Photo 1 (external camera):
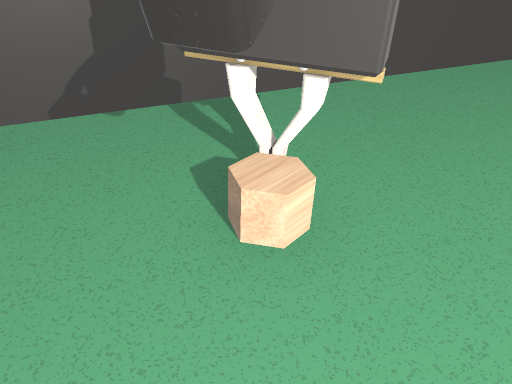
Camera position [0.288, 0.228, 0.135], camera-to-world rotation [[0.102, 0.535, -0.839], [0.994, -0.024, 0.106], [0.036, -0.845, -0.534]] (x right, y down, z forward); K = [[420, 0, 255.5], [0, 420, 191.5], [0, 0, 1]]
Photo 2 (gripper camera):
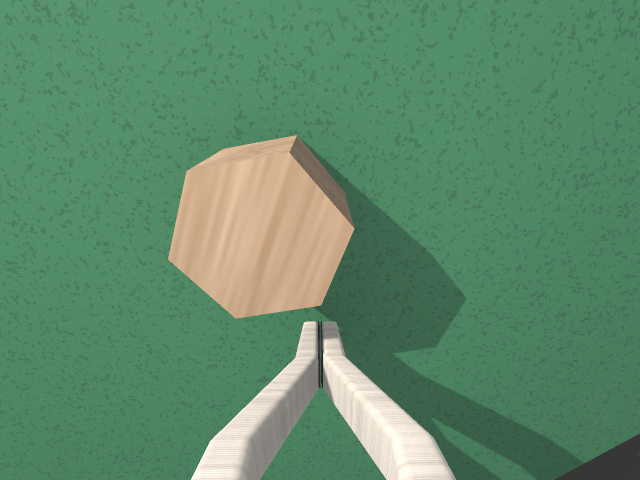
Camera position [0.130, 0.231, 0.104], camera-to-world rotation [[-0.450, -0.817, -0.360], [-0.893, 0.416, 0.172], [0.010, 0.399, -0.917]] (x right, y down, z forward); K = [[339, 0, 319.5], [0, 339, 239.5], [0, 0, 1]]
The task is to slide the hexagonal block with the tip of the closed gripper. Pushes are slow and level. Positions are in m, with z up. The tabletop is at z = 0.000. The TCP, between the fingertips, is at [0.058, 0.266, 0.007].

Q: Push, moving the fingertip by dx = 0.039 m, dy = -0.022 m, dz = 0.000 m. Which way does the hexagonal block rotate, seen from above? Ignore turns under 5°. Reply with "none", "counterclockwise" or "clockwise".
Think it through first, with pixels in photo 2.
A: The push goes from [320, 338] to [325, 219].
In photo 2, it goes mostly up.
The center of mass is at [268, 220]. Projected to the push's height, it's at [272, 210].
The push's line passes right of the center of mass.
Pushing up, right of the center of mass, turns it counterclockwise.
Answer: counterclockwise

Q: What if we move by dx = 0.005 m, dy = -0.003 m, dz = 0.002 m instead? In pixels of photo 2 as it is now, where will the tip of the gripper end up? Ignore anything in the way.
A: [321, 328]
